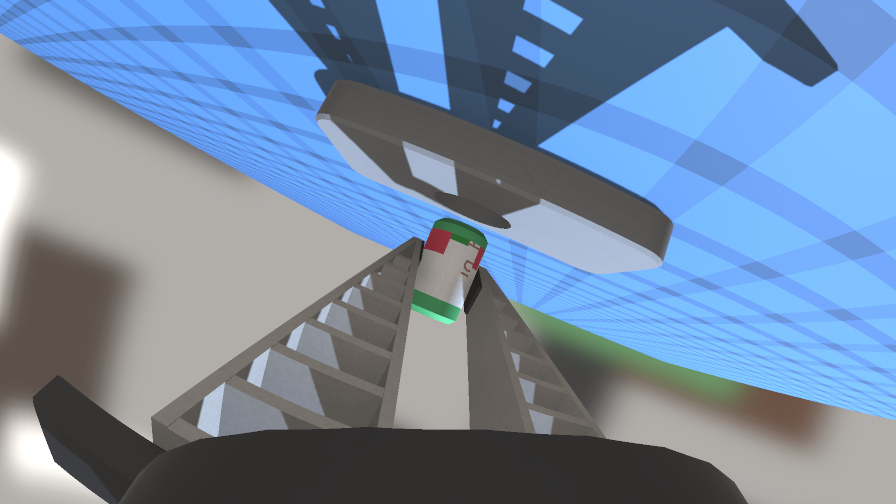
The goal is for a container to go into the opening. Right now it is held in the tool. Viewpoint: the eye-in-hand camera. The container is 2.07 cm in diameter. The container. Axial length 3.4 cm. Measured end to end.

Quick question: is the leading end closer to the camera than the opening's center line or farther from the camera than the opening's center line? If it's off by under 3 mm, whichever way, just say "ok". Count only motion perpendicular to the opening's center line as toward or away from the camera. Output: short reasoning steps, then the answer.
Leading end at [463, 227], opening at [472, 211]
Gap along the axis ≈ 5.7 mm
Pushed straight in, it lands at [469, 213]
Its miss has a component of 3.2 px farther from the camera
Scale that way ≈ 0.56 px/mm
Offset = 3.2 / 0.56 = 5.7 mm
=> farther
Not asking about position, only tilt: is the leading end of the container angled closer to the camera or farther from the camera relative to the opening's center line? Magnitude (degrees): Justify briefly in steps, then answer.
If it were straight, the container would be seen about 81° from end-on
It's seen about 78° from end-on
Its tail end leans 81 - 78 = 3° closer to the camera, so its leading end points farther from the camera
=> farther, 3°
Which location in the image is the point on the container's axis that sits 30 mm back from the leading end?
[430, 305]
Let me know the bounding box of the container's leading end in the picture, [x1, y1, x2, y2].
[442, 217, 484, 237]
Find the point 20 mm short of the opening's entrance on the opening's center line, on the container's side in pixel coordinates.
[449, 263]
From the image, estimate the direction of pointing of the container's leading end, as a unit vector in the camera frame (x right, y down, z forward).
[0.39, -0.91, 0.13]
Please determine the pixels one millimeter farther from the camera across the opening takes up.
0.6
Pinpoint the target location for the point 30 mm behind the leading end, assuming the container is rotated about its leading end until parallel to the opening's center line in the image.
[430, 304]
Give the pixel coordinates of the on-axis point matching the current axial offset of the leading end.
[465, 226]
